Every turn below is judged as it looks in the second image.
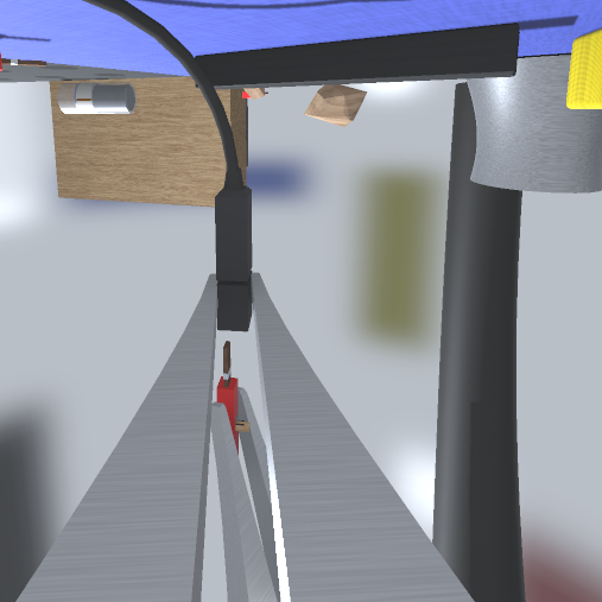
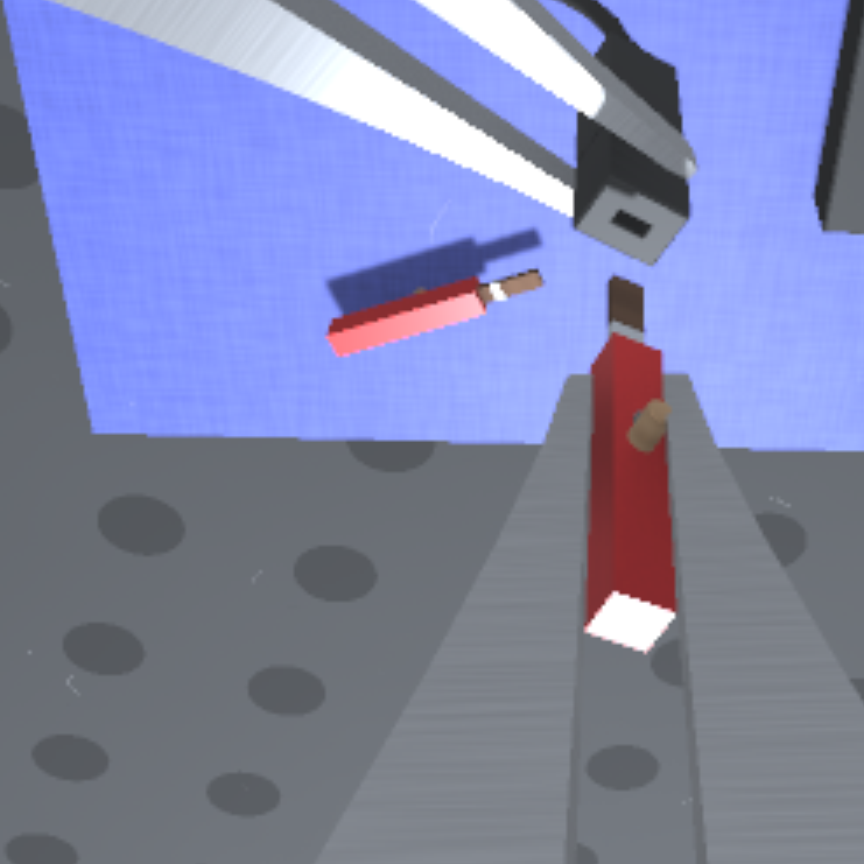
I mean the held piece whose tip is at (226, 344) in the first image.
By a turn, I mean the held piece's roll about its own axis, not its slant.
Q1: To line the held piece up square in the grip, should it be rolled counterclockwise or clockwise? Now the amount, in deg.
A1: 29° counterclockwise
